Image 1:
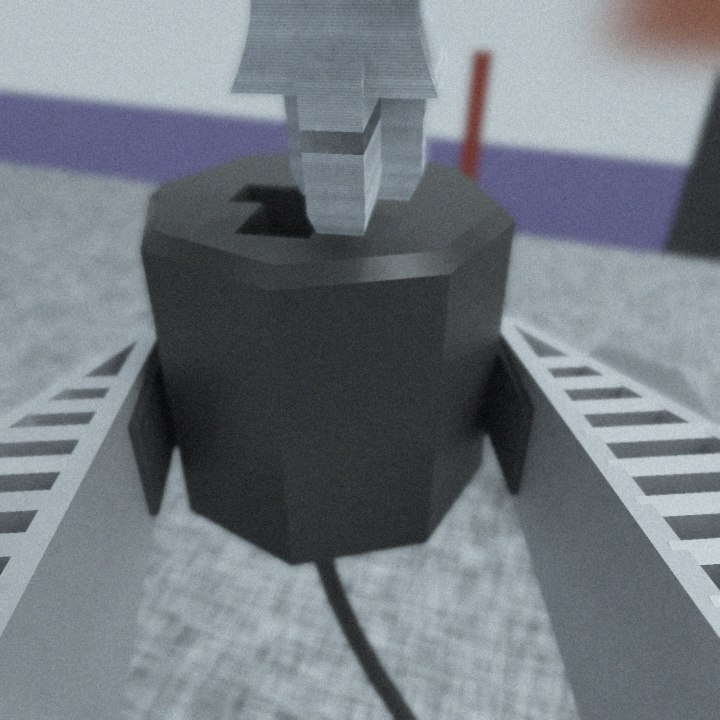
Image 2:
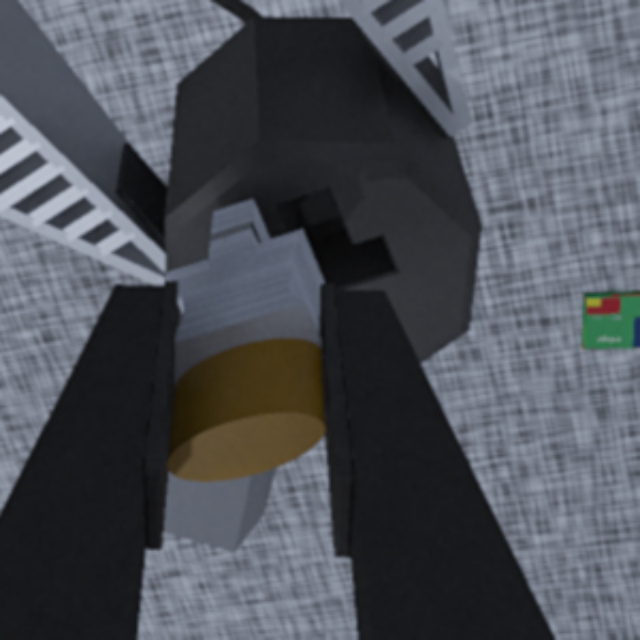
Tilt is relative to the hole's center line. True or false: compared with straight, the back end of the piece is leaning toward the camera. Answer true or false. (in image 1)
true
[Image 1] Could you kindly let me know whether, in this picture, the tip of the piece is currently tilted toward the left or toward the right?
The tip is tilted toward the right.
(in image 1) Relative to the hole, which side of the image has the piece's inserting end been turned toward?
Right
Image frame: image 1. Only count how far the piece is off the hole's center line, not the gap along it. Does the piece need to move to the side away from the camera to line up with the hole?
Yes
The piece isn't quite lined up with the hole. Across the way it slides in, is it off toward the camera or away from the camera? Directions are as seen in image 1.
toward
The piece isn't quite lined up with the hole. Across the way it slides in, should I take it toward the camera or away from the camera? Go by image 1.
away
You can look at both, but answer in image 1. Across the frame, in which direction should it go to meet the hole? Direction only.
left
